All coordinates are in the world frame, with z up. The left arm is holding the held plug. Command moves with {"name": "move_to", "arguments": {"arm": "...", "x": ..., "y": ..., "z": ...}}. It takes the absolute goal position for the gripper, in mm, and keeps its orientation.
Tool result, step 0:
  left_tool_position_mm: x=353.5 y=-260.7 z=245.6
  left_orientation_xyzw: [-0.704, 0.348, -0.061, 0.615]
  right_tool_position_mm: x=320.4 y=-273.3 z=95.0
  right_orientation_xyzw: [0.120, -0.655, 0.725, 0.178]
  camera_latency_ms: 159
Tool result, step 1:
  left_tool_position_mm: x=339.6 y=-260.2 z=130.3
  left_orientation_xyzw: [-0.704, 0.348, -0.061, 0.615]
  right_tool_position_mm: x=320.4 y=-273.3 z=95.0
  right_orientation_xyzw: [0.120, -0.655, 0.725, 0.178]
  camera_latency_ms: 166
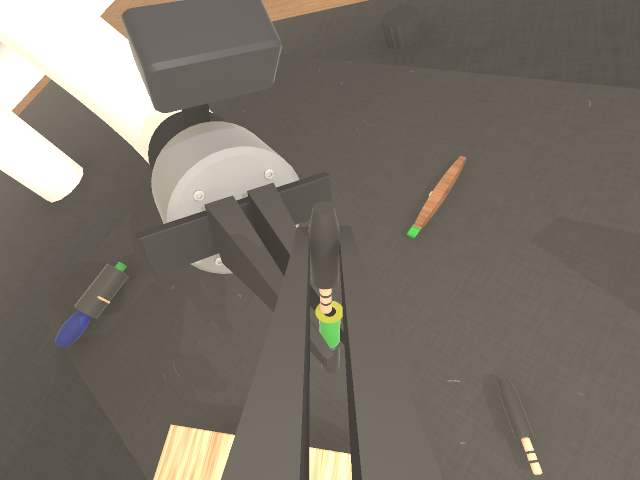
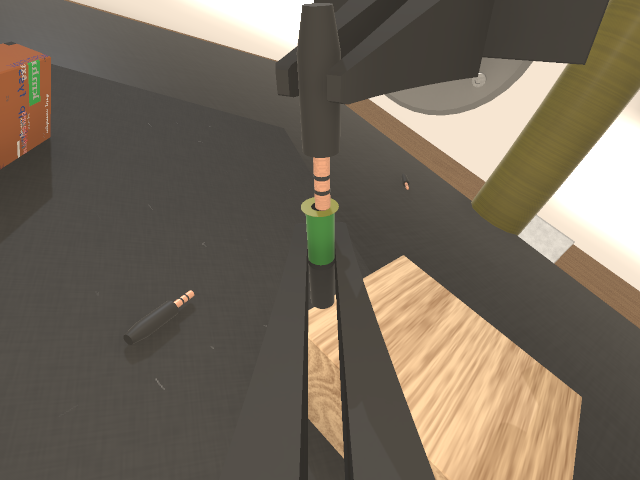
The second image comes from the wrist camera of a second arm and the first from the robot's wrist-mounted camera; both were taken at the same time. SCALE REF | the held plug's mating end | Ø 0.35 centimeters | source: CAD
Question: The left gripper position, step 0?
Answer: x=353.5 y=-260.7 z=245.6
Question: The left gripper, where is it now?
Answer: x=339.6 y=-260.2 z=130.3
